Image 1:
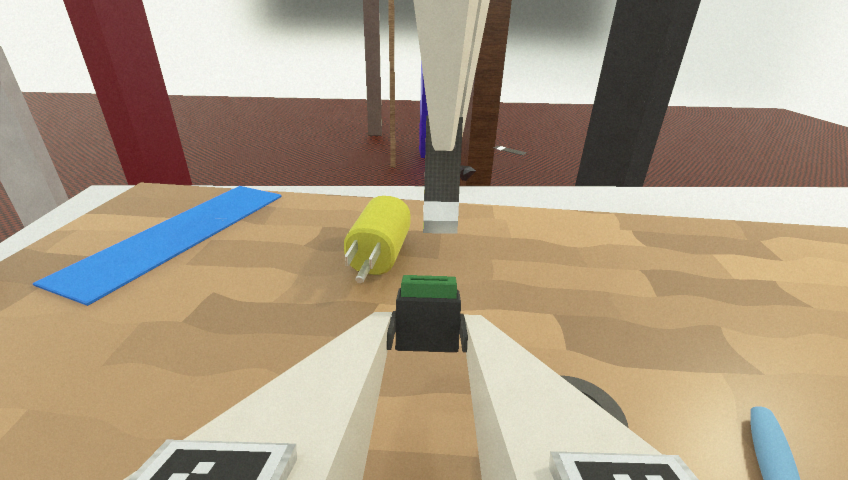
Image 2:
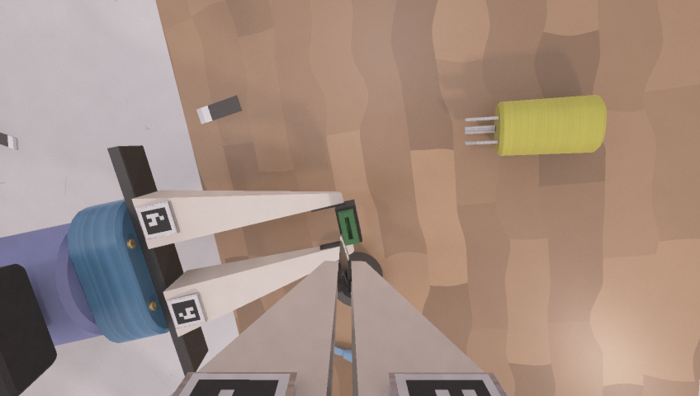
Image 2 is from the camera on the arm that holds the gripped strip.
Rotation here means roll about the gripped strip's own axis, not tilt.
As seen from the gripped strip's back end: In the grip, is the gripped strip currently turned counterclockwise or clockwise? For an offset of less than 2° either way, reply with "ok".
Counterclockwise
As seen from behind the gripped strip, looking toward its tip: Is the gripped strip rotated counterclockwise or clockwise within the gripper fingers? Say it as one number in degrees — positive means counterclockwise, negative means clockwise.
18
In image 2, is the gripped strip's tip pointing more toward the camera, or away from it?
Away
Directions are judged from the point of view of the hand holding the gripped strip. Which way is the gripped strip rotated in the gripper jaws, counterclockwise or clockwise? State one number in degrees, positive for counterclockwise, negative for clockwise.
18
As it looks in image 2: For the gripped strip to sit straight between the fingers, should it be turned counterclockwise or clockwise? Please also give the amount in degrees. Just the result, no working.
18° clockwise
